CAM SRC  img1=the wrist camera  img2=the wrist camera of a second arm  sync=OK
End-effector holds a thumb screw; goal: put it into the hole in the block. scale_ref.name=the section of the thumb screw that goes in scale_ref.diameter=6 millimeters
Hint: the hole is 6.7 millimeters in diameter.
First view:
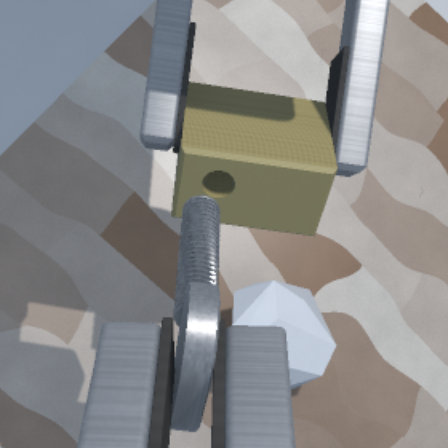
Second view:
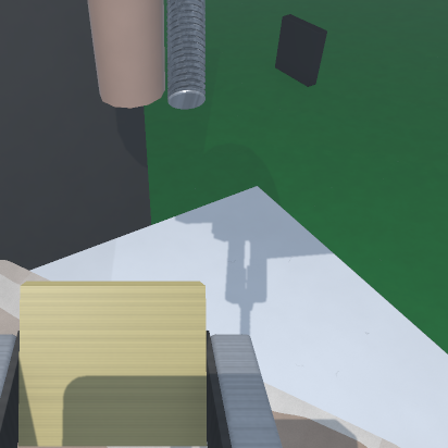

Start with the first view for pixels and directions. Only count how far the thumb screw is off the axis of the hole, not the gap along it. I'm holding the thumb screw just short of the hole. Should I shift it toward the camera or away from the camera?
I should shift it away from the camera.
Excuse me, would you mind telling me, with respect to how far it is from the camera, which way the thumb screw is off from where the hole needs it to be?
Too near the camera
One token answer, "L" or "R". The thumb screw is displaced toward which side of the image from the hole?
L
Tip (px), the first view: (201, 209)
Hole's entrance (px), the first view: (218, 184)
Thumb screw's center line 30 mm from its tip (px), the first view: (193, 356)
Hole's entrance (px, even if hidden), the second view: (152, 283)
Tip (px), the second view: (186, 101)
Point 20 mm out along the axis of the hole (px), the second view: (152, 175)
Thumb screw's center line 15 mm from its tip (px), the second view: (186, 7)
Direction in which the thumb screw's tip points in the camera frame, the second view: [0.00, 1.00, -0.04]
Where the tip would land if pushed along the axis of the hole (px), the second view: (187, 277)
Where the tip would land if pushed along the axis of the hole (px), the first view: (206, 119)
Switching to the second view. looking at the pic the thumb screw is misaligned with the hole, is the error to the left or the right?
to the right
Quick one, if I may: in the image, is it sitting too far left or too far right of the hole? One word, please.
right
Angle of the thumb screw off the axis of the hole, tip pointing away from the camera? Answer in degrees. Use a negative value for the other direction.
0
